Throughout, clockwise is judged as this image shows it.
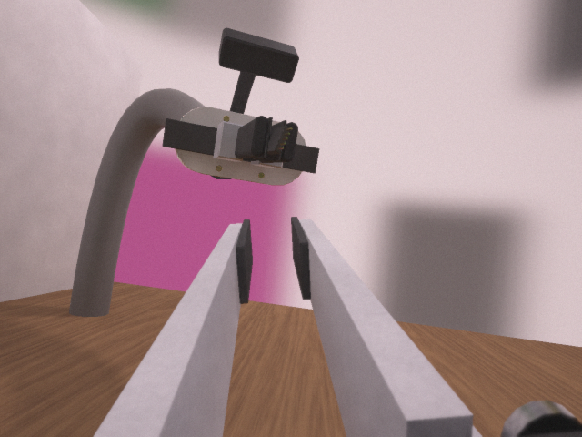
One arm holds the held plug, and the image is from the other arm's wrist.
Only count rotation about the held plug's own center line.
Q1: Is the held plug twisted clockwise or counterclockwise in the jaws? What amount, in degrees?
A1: 15 degrees clockwise
